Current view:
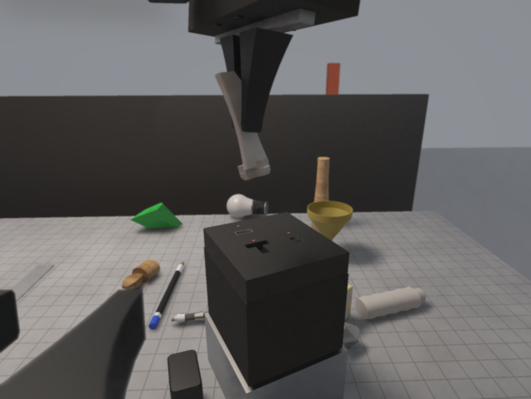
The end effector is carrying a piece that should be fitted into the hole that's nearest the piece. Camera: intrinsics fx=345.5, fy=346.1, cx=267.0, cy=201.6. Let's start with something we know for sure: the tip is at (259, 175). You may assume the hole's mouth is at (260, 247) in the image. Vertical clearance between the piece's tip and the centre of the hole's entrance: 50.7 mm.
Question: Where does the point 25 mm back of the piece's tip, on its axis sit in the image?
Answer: (248, 138)

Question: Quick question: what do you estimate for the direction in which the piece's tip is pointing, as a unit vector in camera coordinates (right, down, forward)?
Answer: [0.29, 0.94, 0.17]

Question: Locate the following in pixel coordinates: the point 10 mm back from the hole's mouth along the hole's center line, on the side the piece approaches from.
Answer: (260, 234)

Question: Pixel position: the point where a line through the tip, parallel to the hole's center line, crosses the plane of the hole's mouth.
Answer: (260, 245)

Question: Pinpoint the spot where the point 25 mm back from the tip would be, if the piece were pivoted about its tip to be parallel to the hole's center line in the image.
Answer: (259, 137)

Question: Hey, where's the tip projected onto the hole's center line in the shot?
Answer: (259, 176)

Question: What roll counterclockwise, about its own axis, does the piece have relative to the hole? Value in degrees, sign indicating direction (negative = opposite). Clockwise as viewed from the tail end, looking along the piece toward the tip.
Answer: 21

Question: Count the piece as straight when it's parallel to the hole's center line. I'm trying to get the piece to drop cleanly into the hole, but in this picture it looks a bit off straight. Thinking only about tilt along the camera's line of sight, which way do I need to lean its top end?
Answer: Toward the camera

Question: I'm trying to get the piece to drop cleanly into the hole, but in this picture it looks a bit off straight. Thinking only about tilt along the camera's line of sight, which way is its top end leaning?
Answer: Away from the camera

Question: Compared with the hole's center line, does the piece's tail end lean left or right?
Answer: Left

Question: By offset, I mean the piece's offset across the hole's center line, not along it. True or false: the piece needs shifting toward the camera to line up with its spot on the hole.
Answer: True
